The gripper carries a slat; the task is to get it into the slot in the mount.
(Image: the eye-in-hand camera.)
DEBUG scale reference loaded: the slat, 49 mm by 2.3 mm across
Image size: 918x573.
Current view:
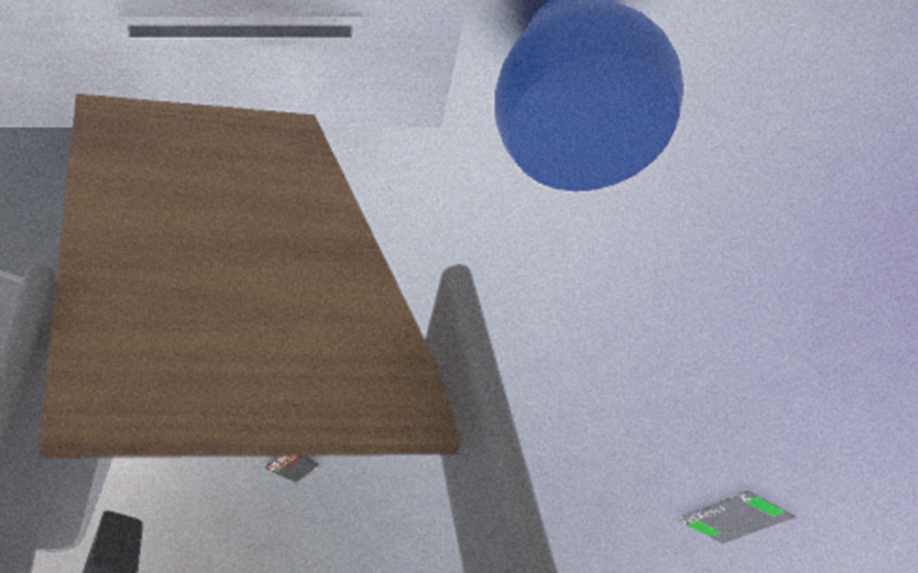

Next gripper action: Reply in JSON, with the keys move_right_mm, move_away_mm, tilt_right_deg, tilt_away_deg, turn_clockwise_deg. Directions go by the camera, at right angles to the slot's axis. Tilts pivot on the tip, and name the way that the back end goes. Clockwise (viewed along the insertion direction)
{"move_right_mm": 7.8, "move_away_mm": -6.0, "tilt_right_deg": -7, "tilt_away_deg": 8, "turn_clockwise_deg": -9}
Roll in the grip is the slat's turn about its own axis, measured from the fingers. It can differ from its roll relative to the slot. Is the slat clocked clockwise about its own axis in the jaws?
yes
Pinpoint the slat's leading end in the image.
(198, 109)
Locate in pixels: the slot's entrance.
(240, 31)
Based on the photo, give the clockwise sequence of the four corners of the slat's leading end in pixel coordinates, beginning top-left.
(75, 92), (314, 114), (312, 124), (75, 104)
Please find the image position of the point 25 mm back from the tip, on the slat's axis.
(210, 166)
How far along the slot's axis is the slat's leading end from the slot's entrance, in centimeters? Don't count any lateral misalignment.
2.32 cm
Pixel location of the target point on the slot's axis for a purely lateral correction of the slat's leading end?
(238, 86)
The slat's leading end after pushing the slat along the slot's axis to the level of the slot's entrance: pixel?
(203, 54)
